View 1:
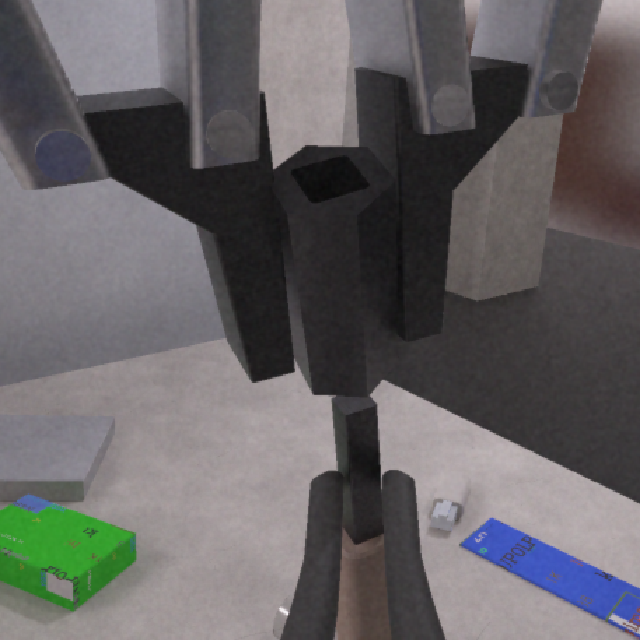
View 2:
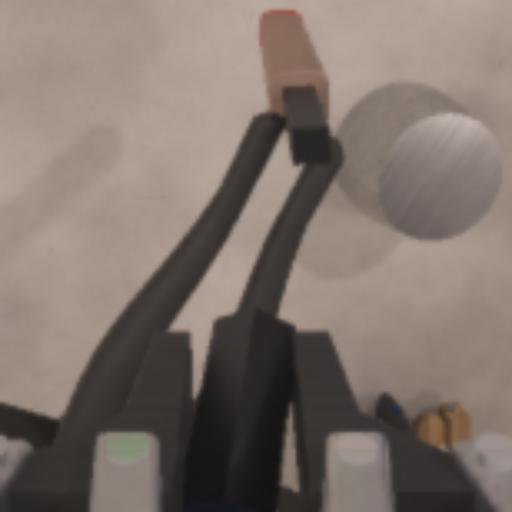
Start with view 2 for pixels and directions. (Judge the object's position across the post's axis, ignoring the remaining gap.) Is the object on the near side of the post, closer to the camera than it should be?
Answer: No
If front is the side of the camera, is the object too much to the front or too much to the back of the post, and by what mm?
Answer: Too much to the back, 21.3 mm.
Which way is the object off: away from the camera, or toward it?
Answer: away
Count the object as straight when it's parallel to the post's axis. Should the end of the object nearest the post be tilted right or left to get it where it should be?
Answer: left
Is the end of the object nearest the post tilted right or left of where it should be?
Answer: right
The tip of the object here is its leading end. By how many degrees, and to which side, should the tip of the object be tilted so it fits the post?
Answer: 10° to the left
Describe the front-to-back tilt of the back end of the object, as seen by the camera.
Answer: Leaning away from the camera
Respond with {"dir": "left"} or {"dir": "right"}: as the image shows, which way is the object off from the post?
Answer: {"dir": "left"}
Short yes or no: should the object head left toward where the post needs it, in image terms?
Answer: No
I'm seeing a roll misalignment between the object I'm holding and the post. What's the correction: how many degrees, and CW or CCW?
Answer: 3° CCW
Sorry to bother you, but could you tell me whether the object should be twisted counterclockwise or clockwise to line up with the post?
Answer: Counterclockwise
